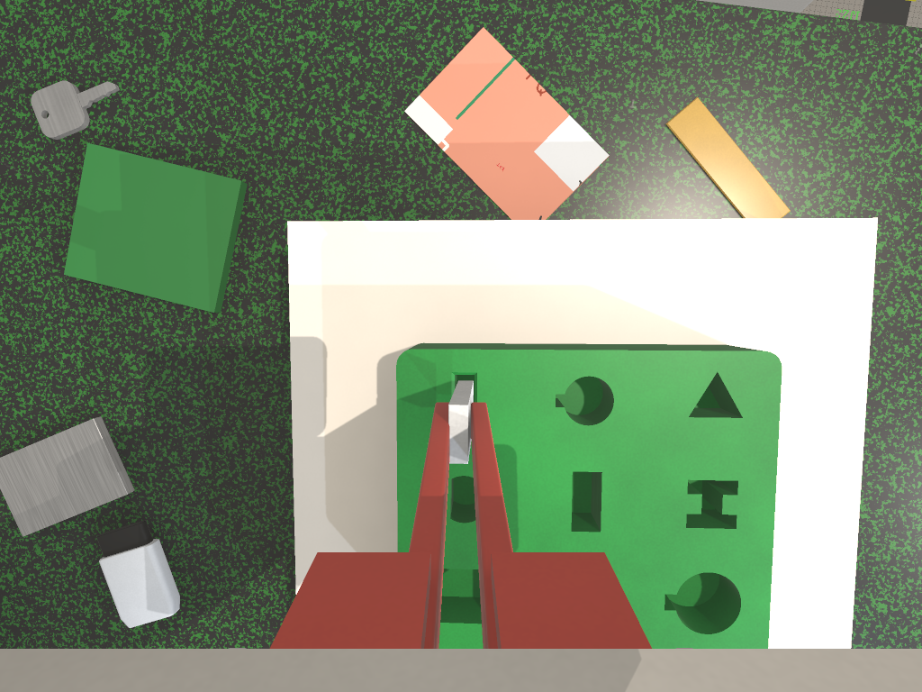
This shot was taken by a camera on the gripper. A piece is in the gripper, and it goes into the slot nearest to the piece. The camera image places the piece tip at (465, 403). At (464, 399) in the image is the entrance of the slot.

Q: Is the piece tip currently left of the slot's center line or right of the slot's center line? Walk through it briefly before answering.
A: Tip at (465, 403), slot at (464, 399)
Gap along the axis ≈ 6.0 mm
Pushed straight in, it lands at (466, 399)
Its miss has a component of 2.3 px right
Scale that way ≈ 2.9 px/mm
Offset = 2.3 / 2.9 = 0.8 mm
Final answer: Right
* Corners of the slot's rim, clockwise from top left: (454, 375), (474, 375), (474, 424), (454, 423)
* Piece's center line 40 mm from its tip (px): (458, 431)
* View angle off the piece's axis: 11°
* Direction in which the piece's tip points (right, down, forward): [0.05, -0.08, 1.00]
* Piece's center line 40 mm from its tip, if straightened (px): (459, 431)
